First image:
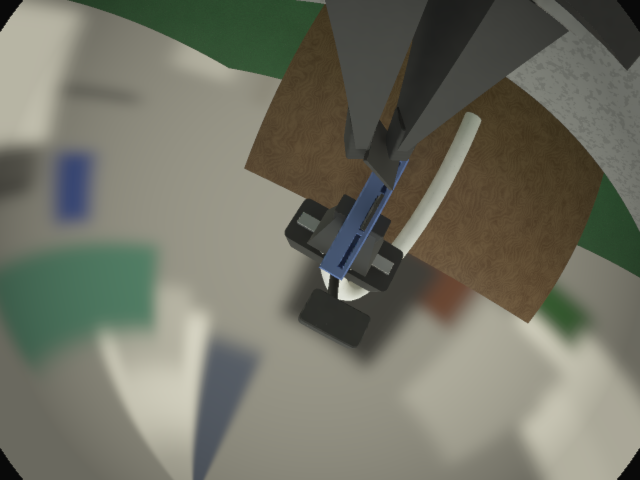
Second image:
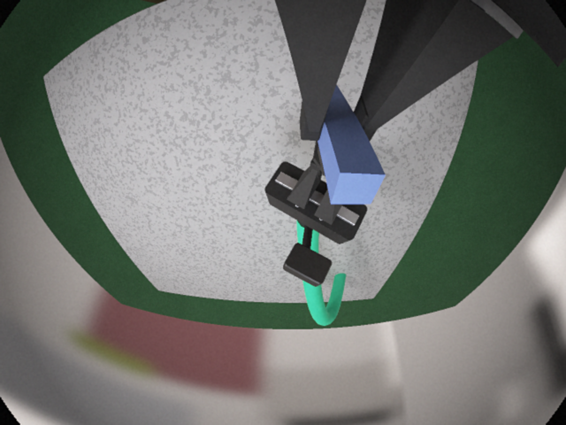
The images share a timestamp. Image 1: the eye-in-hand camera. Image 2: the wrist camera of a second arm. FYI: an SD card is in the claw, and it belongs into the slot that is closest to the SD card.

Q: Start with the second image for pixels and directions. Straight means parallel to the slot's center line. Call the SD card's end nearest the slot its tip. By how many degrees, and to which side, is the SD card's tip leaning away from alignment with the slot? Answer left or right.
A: 33 degrees, left
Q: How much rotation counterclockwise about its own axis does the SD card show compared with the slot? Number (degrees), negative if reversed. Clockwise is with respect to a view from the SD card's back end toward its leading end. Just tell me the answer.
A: +16
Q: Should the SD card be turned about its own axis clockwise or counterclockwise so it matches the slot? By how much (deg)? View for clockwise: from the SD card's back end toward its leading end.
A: 16° clockwise
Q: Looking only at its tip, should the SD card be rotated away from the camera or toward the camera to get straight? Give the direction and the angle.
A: Away from the camera, 9°
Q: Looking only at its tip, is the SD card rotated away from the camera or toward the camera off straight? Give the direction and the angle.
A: Toward the camera, 9°
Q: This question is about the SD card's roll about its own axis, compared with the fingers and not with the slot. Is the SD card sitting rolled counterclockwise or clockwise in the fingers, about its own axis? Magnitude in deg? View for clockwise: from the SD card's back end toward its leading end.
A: 24° clockwise
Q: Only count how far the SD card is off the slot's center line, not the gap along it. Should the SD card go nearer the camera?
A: No
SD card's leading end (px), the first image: [395, 171]
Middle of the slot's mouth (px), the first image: [391, 176]
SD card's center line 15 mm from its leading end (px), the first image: [385, 157]
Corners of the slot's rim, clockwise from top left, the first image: [397, 159], [401, 162], [384, 193], [380, 191]
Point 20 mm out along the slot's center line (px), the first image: [396, 169]
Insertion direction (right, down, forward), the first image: [0.14, -0.06, 0.99]
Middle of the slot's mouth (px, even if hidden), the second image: [318, 114]
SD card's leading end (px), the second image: [315, 147]
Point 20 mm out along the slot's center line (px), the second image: [315, 138]
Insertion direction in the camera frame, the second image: [0.01, -0.57, -0.82]
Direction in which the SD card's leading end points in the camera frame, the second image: [-0.56, -0.46, -0.69]
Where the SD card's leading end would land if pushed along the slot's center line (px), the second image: [319, 116]
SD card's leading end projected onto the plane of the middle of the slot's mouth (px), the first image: [388, 179]
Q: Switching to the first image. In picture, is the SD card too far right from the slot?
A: No
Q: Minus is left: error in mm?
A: -2 mm
